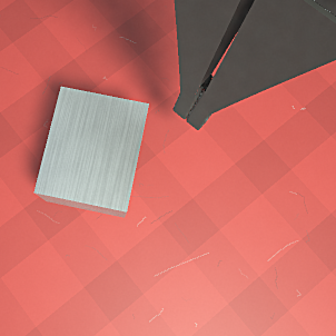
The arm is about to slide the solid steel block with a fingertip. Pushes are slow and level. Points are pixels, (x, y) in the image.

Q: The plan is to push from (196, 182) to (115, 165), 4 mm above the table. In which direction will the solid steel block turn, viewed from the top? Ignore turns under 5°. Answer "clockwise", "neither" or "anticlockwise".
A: neither

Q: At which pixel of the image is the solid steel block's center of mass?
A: (94, 155)

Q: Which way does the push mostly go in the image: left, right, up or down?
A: left
